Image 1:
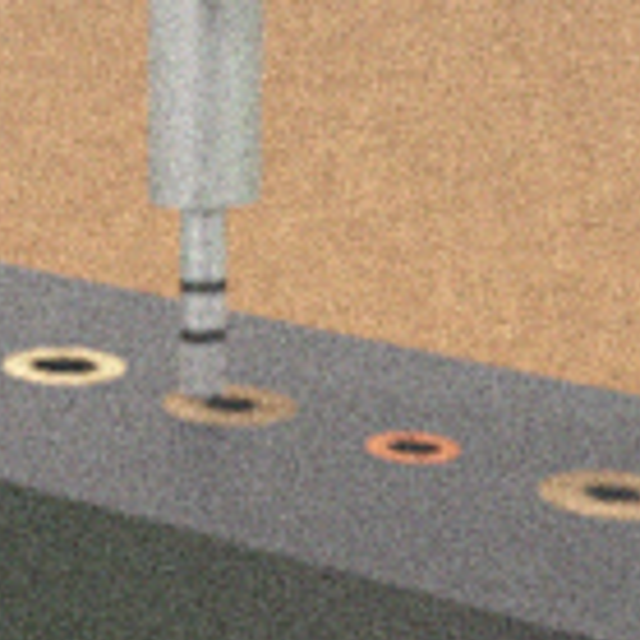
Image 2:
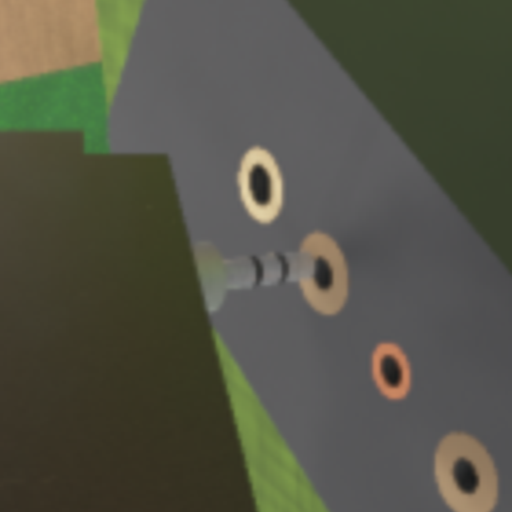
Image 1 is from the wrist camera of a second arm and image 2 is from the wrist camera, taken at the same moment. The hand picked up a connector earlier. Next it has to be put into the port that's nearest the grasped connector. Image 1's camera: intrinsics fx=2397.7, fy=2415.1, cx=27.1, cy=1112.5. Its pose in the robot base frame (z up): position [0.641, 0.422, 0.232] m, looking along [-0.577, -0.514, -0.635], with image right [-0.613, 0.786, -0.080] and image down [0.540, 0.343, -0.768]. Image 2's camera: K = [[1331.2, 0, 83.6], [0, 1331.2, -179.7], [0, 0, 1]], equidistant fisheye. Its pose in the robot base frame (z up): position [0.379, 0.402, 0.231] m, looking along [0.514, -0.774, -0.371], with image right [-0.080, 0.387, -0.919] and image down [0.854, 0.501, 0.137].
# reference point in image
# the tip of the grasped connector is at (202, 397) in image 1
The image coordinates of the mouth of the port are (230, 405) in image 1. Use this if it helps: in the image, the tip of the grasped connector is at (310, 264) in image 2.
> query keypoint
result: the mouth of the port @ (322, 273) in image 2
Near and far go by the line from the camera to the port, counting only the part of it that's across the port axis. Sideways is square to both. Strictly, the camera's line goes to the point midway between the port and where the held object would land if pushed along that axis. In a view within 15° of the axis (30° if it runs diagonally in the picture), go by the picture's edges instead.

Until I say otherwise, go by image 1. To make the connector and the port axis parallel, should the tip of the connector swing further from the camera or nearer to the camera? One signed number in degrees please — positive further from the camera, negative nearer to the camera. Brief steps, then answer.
If it were straight, the connector would be seen about 74° from end-on
It's seen about 78° from end-on
Its tail end leans 78 - 74 = 4° further from the camera, so its tip points nearer to the camera
Answer: 4
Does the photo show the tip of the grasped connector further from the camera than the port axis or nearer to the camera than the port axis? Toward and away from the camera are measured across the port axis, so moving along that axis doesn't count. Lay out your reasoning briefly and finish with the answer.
Image 1: tip at (202, 397), port at (230, 405)
Image 2: tip at (310, 264), port at (322, 273)
Let g be the gap along the axis, d the offset away from image 1's camera, and s the offset to the right in image 1
s ≈ -2.2 mm
In image 1 it looks 0.4 mm out along the axis: 0.96 g + 0.27 d = 0.4
In image 2 it looks -1.4 mm across the axis (down is positive): -0.94 d + 0.35 s = -1.4
Solving: g = 0.2 mm, d = 0.7 mm
Answer: Further
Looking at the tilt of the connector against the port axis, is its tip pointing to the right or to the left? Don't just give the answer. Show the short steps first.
Tip at (202, 397)
20 mm back along its center line: (205, 109)
If it were straight, that would be at (218, 112)
The difference has a component of 13.6 px to the left
At about 14.09 px/mm, that's 13.6 / 14.09 = 1.0 mm
Its tail end leans asin(1.0 / 20) = 3° that way, so its tip points to the right
Answer: Right
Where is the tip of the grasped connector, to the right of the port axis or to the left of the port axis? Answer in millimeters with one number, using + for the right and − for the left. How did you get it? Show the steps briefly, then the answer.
Tip at (202, 397), port at (230, 405)
Gap along the axis ≈ 0.2 mm
Pushed straight in, it lands at (202, 401)
Its miss has a component of 28.9 px to the left
Scale that way ≈ 13.33 px/mm
Offset = 28.9 / 13.33 = 2.2 mm
Answer: -2.2
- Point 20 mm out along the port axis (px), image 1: (248, 119)
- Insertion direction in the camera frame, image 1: [-0.02, 0.84, 0.54]
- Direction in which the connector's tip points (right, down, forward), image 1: [0.02, 0.88, 0.48]
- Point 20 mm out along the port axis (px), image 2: (177, 304)
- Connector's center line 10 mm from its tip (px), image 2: (238, 273)
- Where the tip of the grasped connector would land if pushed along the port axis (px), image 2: (312, 264)
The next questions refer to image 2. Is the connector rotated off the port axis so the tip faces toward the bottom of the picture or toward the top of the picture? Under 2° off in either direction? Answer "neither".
Down
